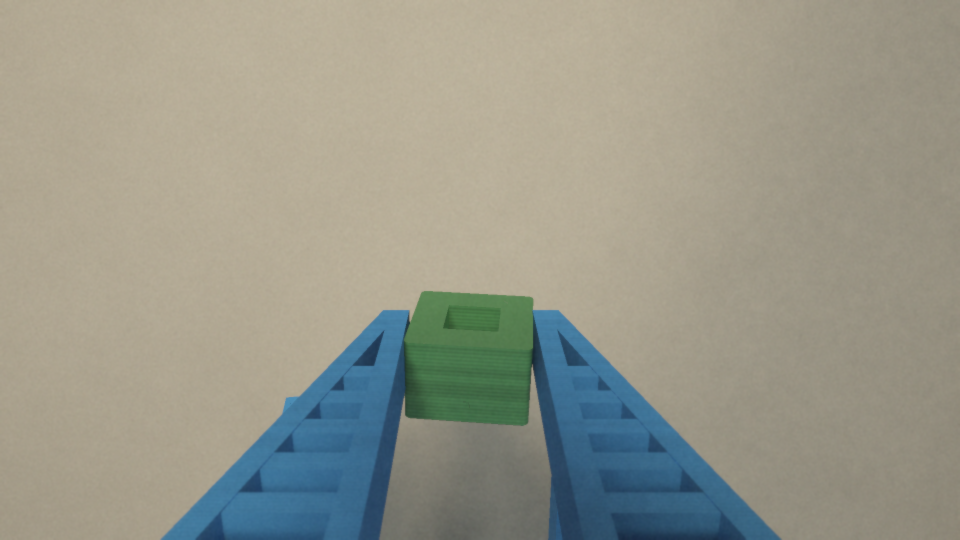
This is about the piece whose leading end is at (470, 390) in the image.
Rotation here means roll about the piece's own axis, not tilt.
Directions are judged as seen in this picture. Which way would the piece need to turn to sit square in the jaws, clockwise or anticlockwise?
Anticlockwise
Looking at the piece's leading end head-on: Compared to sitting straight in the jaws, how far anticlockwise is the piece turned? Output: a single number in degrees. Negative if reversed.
5
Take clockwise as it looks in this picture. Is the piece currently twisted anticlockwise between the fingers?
No
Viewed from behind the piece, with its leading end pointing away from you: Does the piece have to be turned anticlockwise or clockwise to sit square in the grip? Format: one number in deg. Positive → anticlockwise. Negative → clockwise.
5
